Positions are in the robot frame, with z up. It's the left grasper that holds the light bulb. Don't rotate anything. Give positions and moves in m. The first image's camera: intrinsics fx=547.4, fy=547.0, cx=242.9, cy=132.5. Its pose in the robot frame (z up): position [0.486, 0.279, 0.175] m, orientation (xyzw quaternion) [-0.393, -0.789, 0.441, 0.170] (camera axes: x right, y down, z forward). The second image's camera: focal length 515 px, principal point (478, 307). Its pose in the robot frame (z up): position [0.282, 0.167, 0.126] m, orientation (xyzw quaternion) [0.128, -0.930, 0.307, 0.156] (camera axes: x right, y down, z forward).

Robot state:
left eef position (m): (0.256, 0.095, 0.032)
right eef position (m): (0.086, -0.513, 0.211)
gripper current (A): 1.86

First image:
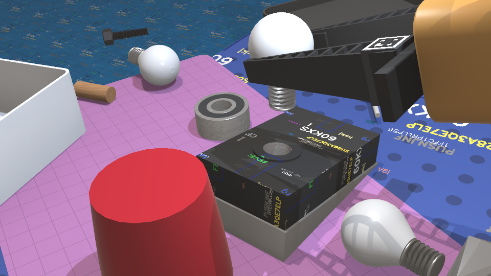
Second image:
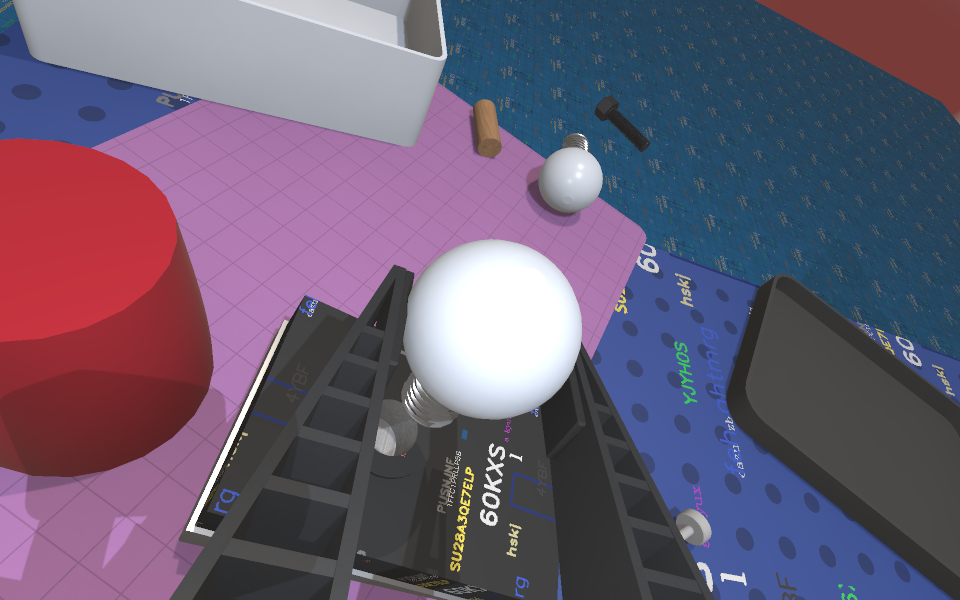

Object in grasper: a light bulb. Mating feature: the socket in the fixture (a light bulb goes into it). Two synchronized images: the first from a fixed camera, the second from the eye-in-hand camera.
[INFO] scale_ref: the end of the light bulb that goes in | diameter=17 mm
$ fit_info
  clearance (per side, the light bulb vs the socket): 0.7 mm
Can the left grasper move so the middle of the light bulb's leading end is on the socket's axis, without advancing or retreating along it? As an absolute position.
(0.254, 0.092, 0.032)

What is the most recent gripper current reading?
1.86 A

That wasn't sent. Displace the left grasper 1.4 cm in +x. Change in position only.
(0.014, 0.000, 0.000)
